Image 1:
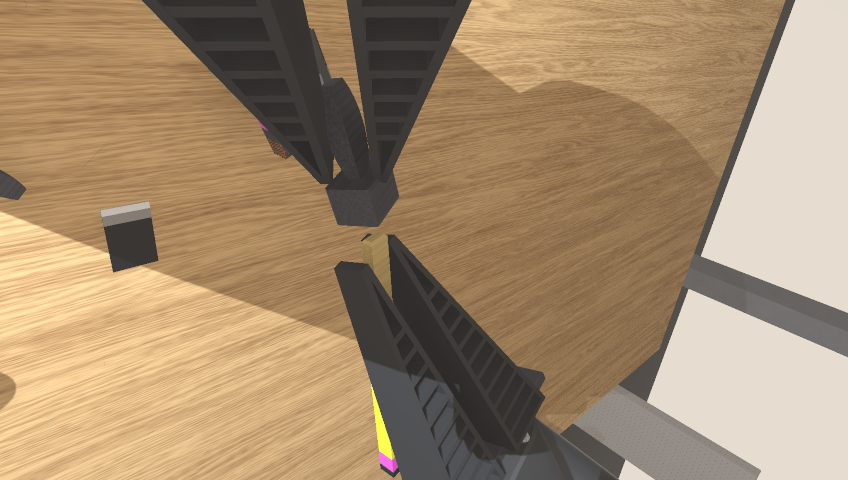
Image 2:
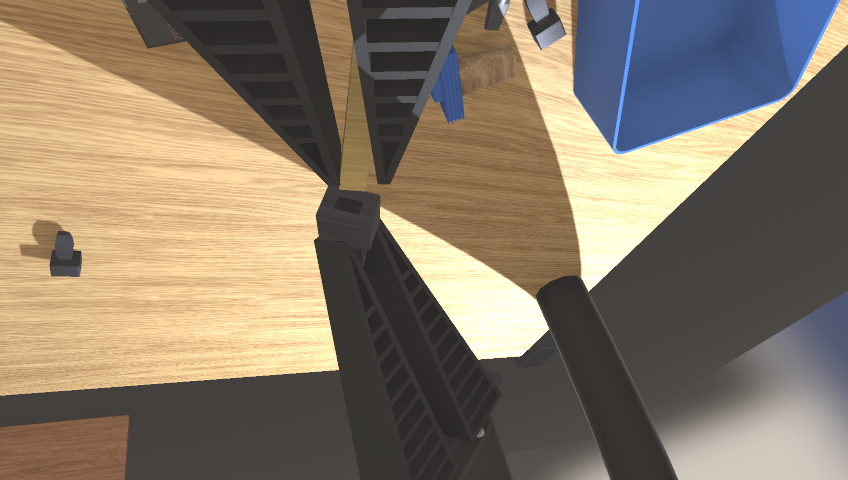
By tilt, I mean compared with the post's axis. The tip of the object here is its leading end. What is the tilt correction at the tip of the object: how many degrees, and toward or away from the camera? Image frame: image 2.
7° away from the camera
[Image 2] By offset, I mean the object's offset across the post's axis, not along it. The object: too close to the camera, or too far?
Too far
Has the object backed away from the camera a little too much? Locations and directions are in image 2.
Yes
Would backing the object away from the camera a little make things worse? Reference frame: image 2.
Yes
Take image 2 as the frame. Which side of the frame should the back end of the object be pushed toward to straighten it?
Left
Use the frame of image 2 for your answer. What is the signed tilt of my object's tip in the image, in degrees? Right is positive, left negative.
-6°
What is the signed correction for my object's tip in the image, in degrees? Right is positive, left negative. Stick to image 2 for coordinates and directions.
6°
